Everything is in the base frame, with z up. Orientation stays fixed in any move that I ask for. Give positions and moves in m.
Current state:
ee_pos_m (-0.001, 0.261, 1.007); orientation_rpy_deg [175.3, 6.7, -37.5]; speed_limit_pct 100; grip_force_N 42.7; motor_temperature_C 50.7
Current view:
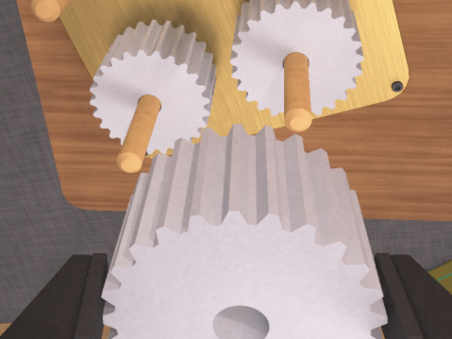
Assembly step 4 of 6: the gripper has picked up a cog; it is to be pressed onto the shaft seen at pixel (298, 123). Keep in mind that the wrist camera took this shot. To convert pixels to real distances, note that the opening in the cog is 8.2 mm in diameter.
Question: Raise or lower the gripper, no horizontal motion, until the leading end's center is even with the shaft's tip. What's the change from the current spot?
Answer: (0.000, 0.000, -0.055)
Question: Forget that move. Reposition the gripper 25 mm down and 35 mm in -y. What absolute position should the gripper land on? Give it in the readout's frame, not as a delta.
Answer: (-0.001, 0.226, 0.982)
